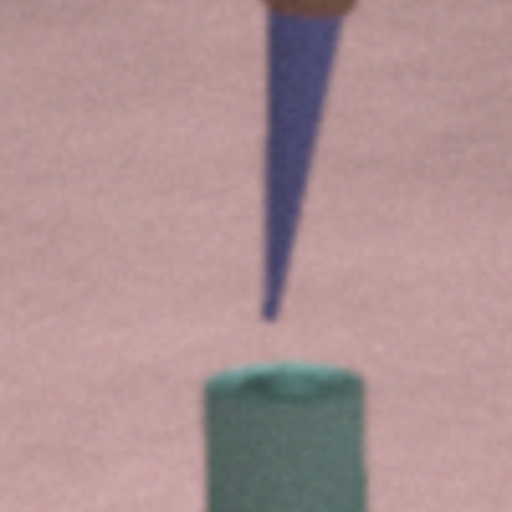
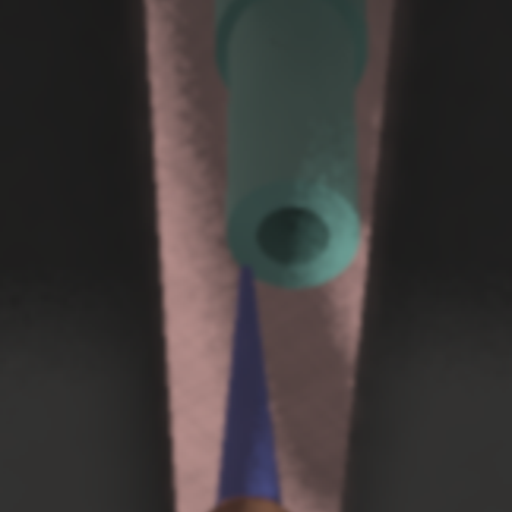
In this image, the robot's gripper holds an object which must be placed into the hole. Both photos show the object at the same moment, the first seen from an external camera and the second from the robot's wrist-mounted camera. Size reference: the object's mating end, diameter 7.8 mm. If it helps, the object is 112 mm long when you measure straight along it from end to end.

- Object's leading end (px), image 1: x=269, y=321
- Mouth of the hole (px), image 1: x=283, y=383
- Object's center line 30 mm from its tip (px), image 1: x=303, y=29
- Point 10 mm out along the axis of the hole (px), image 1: x=281, y=288
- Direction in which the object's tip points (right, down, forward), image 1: [-0.09, 0.97, 0.22]
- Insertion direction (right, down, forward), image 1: [0.05, 0.96, 0.26]
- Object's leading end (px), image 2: x=246, y=268
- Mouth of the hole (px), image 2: x=293, y=236
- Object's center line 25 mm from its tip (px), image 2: x=248, y=458
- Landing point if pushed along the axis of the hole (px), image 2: x=246, y=217
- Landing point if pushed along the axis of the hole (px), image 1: x=271, y=399
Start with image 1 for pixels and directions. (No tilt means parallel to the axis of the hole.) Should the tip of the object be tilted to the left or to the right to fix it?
The tip should be tilted to the right.
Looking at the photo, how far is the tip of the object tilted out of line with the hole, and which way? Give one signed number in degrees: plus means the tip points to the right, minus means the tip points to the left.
-8°
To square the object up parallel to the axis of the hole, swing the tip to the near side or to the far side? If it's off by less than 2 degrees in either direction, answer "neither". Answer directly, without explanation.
Far side
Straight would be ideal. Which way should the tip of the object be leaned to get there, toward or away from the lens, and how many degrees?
Away from the lens, 3°
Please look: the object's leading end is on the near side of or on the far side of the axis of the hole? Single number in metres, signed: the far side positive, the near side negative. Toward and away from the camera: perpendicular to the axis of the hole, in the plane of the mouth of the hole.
-0.006
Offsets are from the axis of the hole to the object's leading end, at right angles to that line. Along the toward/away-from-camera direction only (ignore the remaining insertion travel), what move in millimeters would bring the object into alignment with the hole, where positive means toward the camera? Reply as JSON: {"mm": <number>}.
{"mm": -6}
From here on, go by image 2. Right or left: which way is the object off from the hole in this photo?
It's off to the left.
